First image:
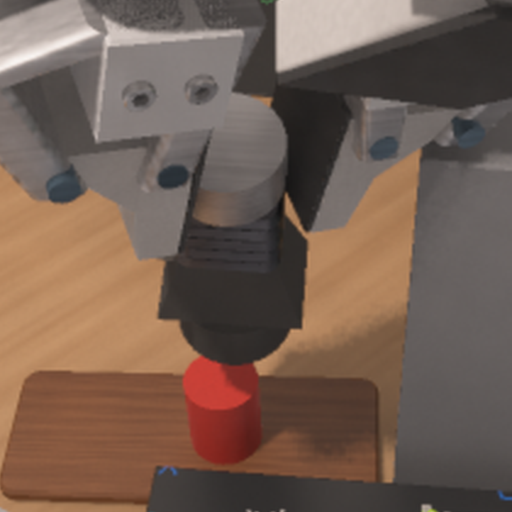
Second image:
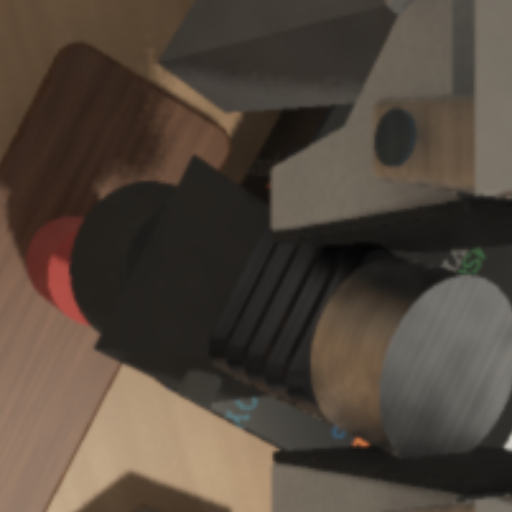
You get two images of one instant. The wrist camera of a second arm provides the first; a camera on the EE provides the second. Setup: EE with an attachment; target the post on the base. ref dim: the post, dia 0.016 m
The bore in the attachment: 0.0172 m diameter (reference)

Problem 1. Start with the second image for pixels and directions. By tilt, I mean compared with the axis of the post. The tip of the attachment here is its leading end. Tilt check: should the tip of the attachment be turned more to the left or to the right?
right
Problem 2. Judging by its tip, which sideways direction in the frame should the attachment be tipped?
Right
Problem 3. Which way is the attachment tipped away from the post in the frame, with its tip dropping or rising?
rising
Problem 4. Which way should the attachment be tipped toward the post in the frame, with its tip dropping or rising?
dropping
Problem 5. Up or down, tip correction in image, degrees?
Down 5°
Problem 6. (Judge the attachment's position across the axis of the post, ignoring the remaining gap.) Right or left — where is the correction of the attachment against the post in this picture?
Left
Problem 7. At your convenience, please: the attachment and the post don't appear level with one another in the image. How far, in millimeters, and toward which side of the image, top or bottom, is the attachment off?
Toward the top, 4 mm
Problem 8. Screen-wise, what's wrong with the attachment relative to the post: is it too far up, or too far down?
It's too far up on the screen.
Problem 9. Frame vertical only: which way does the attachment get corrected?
Toward the bottom
